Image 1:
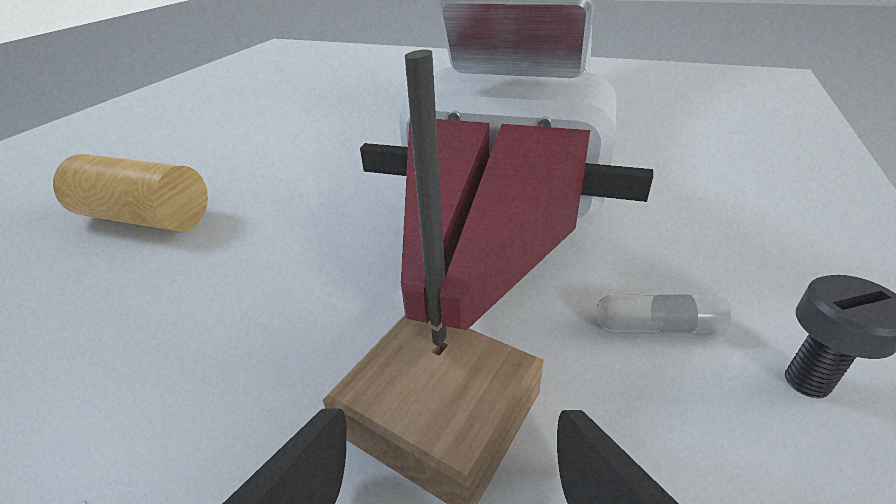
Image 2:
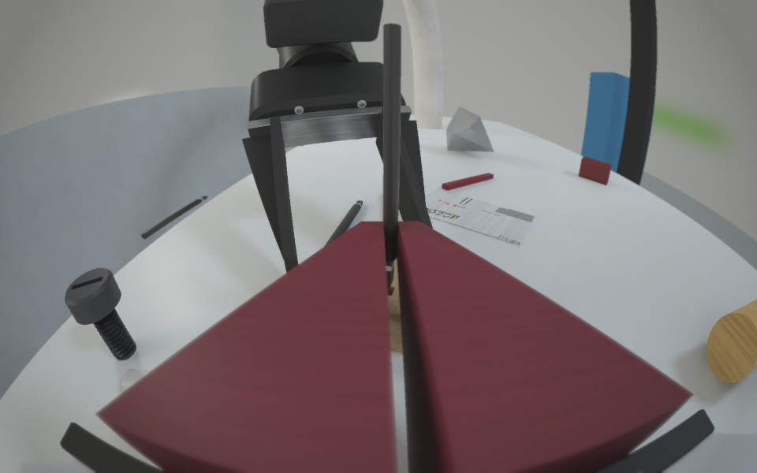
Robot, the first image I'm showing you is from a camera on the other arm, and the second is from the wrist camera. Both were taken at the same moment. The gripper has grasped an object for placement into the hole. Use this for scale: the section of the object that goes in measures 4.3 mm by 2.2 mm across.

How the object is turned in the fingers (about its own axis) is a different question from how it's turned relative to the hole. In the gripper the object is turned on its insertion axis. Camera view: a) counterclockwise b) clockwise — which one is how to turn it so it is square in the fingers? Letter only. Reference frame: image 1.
a
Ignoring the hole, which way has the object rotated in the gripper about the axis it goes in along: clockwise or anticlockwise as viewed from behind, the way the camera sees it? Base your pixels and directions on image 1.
clockwise
